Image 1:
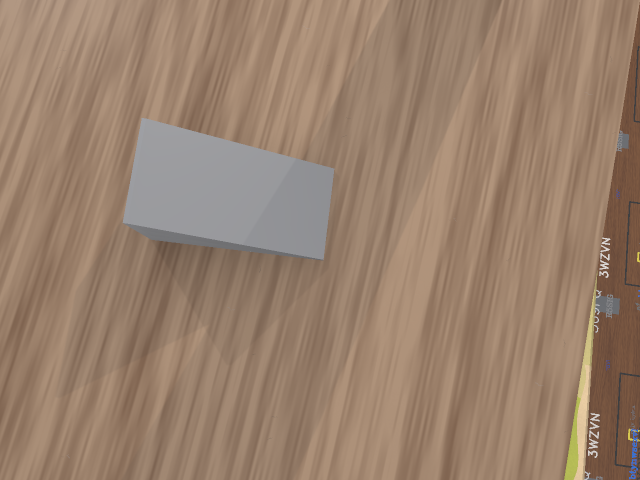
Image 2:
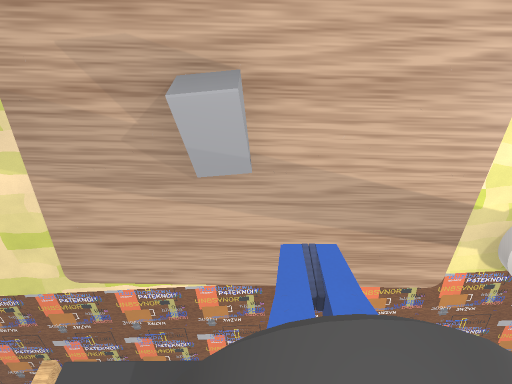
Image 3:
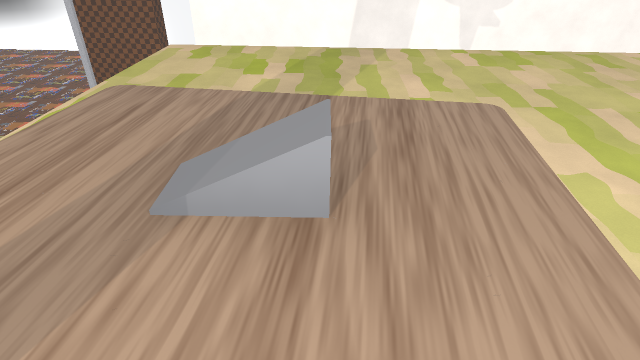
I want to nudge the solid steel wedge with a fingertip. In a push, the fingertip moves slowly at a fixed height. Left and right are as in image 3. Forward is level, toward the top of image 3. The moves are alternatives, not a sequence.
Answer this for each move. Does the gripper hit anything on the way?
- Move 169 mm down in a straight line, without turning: No.
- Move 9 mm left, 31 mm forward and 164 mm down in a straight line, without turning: Yes.
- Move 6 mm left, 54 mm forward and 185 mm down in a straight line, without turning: Yes.
